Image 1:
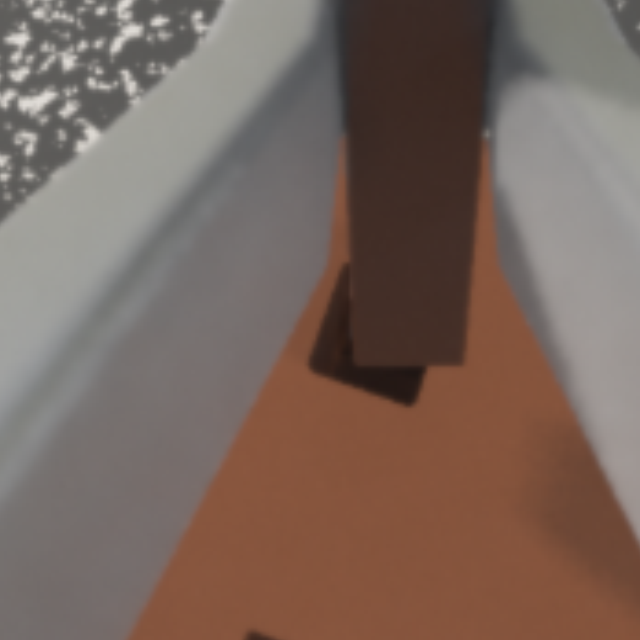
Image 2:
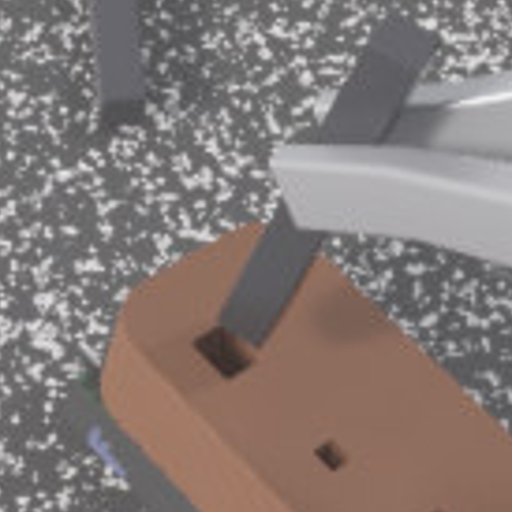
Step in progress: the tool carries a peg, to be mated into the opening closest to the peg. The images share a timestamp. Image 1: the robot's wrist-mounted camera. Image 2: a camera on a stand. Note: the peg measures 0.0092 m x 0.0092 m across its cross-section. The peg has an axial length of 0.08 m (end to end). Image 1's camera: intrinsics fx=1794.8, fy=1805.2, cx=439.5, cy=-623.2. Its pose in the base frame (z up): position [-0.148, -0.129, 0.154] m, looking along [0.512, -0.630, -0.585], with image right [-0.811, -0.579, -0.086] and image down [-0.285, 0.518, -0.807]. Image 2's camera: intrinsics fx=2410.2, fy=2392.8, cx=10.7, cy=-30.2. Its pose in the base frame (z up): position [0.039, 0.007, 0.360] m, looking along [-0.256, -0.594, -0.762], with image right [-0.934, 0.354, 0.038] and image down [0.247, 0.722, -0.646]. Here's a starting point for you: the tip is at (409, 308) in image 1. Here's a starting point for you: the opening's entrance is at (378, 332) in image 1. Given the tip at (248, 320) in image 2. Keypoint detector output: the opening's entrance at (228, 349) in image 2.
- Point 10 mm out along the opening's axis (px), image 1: (381, 277)
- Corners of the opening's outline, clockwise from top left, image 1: (343, 259), (449, 295), (414, 409), (304, 370)
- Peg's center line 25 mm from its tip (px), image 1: (412, 188)
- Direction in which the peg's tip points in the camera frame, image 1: [-0.02, 0.71, 0.70]
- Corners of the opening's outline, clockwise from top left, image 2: (189, 342), (229, 318), (267, 356), (227, 381)
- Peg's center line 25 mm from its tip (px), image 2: (292, 241)
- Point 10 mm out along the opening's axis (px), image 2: (240, 315)
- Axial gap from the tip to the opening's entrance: 7 mm
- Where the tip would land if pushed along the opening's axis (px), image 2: (240, 343)
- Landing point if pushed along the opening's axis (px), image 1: (406, 344)
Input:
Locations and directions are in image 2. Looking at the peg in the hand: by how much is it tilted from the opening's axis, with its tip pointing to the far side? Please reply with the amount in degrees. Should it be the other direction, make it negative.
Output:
3
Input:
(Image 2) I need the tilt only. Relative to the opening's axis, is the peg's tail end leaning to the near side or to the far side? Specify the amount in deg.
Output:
3° to the near side
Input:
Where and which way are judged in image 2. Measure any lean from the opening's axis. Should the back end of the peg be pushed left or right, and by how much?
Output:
Left, 5°
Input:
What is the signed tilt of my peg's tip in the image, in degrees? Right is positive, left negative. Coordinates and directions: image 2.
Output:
-5°
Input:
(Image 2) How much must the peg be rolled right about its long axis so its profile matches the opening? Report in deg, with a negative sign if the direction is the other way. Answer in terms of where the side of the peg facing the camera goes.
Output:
-18
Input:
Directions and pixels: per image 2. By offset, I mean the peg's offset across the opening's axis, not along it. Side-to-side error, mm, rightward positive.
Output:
2 mm
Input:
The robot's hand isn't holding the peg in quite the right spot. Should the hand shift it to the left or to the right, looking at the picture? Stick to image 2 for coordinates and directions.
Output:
It should shift it to the left.
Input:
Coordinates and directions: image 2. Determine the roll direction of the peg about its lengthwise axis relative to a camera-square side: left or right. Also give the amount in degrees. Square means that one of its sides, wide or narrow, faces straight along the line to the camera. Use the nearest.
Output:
6° left
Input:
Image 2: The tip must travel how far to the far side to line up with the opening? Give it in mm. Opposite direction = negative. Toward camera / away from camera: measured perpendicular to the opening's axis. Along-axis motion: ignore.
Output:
-2
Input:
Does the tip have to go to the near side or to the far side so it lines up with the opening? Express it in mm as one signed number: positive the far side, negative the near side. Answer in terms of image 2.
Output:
-2
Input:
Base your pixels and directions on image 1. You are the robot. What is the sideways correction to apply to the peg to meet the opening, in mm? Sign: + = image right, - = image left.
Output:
-3 mm
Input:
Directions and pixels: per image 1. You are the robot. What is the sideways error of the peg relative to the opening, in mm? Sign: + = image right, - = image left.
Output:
+3 mm
